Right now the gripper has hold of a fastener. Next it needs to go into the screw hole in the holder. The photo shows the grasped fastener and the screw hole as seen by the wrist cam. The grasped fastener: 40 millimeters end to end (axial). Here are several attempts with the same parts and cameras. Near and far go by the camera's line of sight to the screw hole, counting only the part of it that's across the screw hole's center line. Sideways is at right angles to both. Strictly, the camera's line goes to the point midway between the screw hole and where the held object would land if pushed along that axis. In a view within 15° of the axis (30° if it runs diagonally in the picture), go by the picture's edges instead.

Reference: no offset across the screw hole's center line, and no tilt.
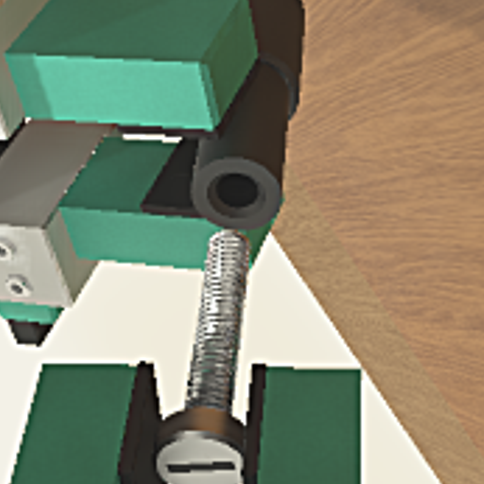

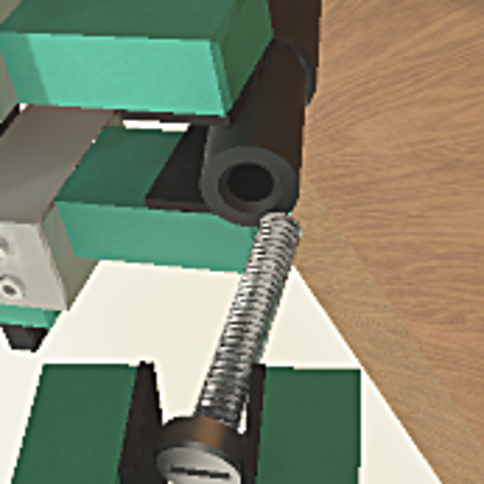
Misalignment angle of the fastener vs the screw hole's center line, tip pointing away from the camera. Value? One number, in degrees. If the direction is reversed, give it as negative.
-9
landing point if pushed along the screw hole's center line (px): (282, 222)

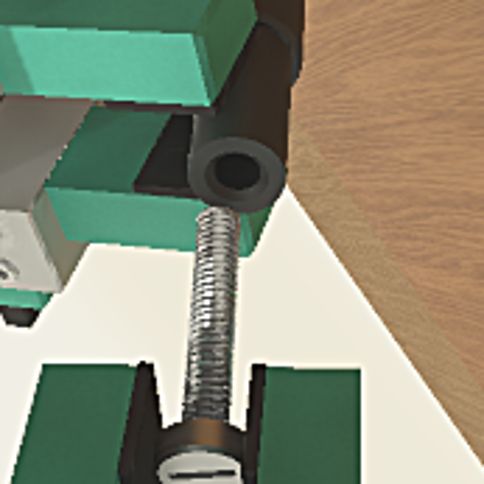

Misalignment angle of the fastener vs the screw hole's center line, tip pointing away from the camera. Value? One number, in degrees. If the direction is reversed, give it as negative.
-5
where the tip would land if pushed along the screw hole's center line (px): (220, 206)

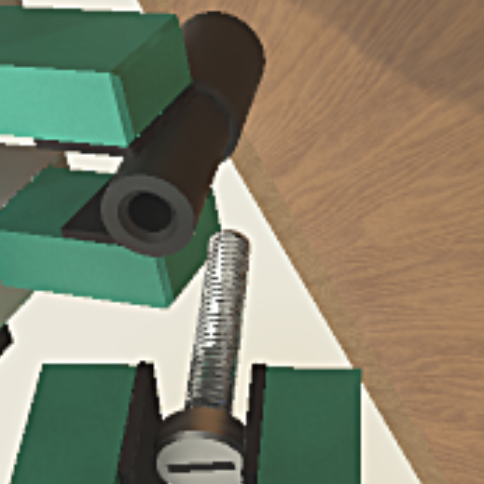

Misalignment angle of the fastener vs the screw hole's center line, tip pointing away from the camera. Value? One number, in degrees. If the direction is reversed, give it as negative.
-4
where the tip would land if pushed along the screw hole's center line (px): (230, 242)

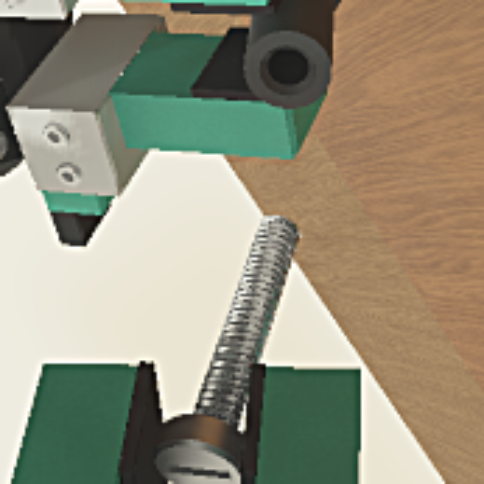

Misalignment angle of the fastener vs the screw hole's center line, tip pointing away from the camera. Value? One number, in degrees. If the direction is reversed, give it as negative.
-8
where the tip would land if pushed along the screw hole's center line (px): (290, 106)

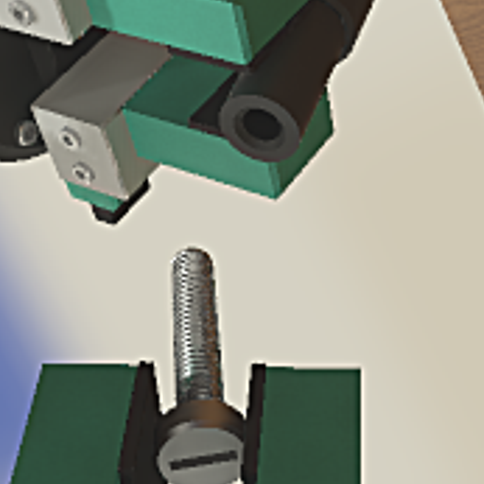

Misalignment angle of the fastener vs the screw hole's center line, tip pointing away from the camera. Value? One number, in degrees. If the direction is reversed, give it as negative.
21
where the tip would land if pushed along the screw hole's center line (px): (259, 129)

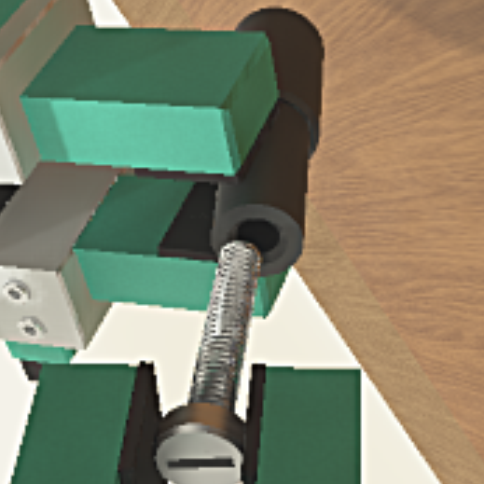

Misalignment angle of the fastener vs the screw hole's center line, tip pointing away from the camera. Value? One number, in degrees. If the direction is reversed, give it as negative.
4
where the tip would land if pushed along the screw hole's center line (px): (242, 241)

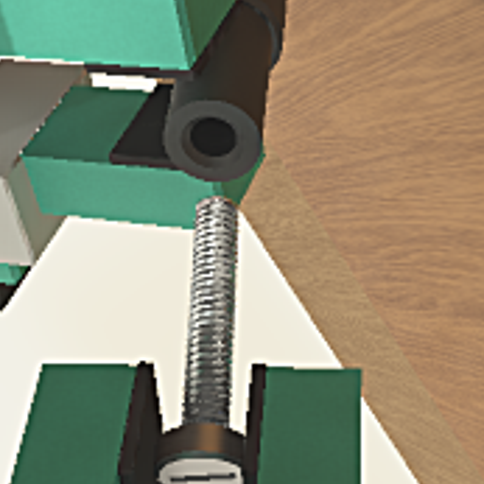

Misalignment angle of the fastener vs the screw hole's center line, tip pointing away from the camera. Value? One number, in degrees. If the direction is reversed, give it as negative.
-12
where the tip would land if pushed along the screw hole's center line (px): (222, 177)
